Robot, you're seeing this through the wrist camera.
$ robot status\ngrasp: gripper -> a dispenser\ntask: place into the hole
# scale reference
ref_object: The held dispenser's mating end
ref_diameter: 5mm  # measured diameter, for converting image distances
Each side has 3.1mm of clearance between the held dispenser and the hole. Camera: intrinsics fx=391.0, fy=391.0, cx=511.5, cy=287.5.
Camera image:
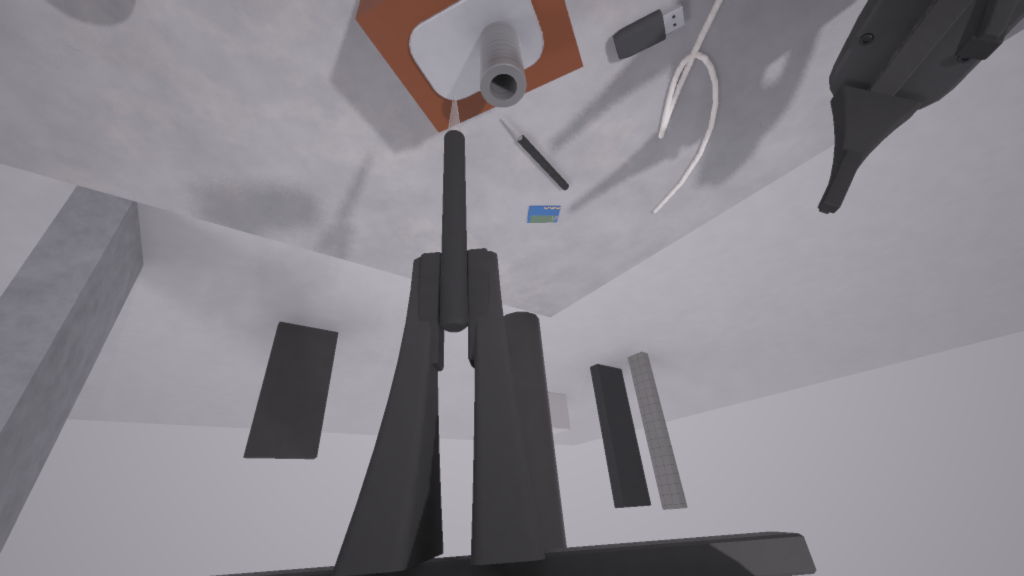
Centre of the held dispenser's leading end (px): x=454, y=97
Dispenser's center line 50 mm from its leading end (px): x=454, y=190
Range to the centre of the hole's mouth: 17.9 cm
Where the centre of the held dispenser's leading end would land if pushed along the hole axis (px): x=454, y=77
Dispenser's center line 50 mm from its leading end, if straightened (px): x=453, y=194
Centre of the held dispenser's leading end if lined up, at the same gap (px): x=505, y=106
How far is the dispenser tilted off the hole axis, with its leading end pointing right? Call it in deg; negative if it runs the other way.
0
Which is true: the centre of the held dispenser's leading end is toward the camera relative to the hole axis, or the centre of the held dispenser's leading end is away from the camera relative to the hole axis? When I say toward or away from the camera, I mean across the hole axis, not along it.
Toward
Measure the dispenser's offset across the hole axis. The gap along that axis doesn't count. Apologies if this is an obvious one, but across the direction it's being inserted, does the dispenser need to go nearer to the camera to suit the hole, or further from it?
further
